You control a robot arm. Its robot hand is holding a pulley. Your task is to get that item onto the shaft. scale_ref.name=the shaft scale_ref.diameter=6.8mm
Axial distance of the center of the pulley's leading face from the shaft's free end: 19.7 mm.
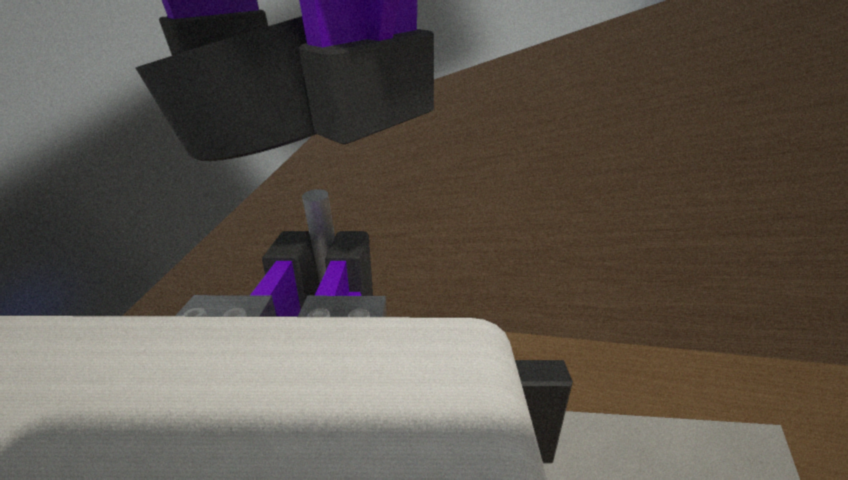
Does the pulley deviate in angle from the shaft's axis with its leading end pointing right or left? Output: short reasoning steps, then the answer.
Leading end at (295, 116)
10 mm back along its center line: (277, 74)
If it were straight, that would be at (287, 73)
The difference has a component of 10.1 px left
At about 4.49 px/mm, that's 10.1 / 4.49 = 2.2 mm
Its back end leans asin(2.2 / 10) = 13° that way, so its leading end points right
So: Right
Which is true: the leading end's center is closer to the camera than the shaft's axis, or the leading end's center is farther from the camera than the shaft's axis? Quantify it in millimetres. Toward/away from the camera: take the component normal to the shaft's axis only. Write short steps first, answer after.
Leading end at (295, 116), shaft at (315, 195)
Gap along the axis ≈ 19.7 mm
Pushed straight on, it lands at (308, 187)
Its miss has a component of 8.4 px farther from the camera
Scale that way ≈ 1.7 px/mm
Offset = 8.4 / 1.7 = 4.9 mm
So: 4.9 mm farther
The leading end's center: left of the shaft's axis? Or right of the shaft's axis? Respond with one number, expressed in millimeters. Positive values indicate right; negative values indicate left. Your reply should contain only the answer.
-1.3
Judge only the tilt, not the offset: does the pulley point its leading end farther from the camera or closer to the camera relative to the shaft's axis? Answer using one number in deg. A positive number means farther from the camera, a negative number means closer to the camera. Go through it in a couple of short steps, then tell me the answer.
If it were straight, the pulley would be seen about 73° from end-on
It's seen about 80° from end-on
Its back end leans 80 - 73 = 7° farther from the camera, so its leading end points closer to the camera
So: -7
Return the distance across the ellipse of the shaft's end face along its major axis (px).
26
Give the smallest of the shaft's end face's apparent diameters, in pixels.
12
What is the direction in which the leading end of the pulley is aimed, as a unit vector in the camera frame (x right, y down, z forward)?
[0.25, 0.81, 0.53]
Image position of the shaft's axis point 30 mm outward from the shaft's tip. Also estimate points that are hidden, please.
(293, 76)
